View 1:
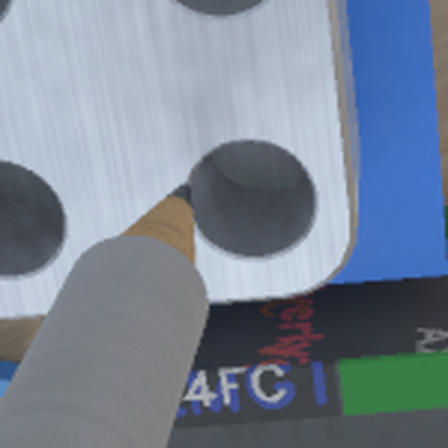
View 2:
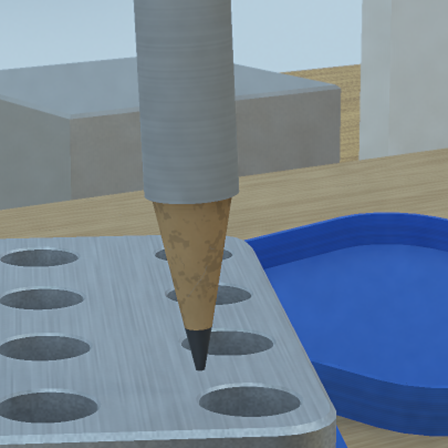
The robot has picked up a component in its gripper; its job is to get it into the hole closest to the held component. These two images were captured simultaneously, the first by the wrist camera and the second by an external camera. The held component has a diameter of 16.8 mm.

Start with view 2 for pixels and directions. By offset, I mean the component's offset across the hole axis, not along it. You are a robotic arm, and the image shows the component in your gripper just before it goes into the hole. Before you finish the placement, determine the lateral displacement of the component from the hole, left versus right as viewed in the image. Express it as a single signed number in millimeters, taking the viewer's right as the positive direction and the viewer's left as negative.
-9 mm
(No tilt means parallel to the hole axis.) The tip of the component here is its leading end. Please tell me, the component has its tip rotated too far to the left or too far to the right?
Too far to the right.
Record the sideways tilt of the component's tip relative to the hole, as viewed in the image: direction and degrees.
Right, 3°
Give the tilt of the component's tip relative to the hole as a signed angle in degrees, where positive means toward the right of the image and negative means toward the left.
+3°
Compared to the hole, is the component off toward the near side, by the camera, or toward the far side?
Toward the far side, 4 mm.
